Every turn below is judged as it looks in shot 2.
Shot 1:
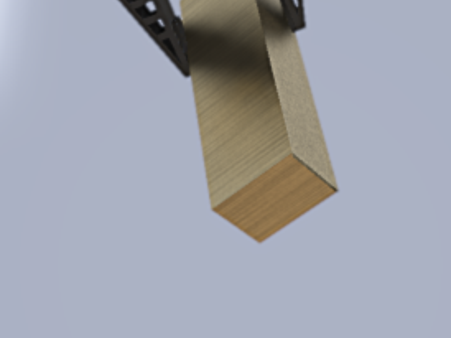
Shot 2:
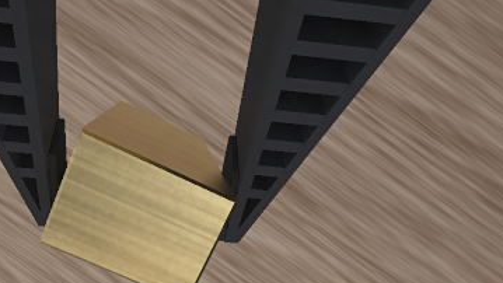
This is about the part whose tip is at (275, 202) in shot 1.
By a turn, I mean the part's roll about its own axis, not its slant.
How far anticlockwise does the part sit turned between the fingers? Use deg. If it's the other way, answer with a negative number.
-18.9

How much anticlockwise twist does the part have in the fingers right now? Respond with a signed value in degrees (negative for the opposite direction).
-18.9
